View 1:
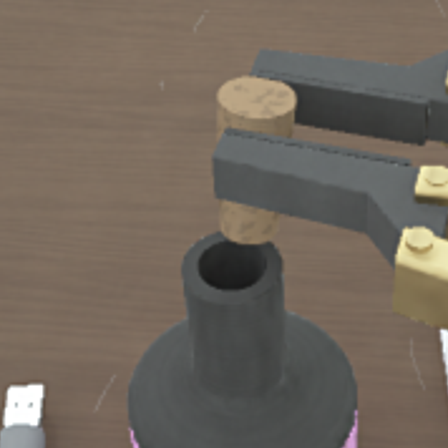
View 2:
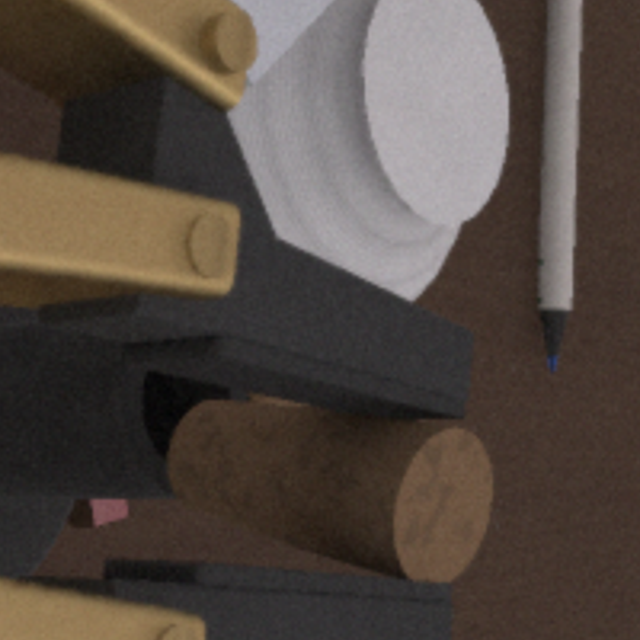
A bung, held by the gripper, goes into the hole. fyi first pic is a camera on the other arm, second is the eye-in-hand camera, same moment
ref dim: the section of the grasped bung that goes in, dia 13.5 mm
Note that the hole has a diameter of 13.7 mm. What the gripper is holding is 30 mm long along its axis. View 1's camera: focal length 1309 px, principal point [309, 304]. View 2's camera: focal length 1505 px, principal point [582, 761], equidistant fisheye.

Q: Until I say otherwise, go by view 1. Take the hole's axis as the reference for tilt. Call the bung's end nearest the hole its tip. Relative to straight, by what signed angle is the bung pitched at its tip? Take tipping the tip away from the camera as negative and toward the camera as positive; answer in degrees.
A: +8°

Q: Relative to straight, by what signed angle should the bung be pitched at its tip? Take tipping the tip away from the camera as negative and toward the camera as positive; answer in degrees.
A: -8°

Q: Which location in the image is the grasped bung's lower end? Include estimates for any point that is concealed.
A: [249, 227]

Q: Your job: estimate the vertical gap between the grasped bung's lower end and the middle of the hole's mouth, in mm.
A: 5

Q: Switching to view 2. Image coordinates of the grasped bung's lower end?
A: [208, 455]

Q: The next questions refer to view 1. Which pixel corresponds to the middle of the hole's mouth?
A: [232, 265]

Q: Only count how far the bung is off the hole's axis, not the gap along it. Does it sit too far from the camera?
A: Yes.

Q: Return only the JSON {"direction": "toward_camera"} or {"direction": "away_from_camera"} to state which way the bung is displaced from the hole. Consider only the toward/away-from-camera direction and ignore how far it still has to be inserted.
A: {"direction": "away_from_camera"}

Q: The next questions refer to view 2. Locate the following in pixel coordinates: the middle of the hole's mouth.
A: [187, 401]

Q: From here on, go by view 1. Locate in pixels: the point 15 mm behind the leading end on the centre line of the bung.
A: [253, 163]

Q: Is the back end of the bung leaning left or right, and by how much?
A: Right, 6°

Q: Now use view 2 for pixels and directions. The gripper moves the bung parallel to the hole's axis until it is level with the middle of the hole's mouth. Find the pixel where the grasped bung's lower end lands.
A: [169, 456]

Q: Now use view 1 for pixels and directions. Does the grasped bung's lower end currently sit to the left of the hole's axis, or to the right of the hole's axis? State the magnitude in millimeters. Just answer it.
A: 4 mm right

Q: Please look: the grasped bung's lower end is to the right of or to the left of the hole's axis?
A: right

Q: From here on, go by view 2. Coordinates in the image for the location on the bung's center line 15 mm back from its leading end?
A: [321, 480]

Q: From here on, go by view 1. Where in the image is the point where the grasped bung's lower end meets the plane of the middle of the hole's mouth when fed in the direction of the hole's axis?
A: [250, 245]

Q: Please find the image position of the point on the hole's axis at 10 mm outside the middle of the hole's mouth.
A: [229, 229]
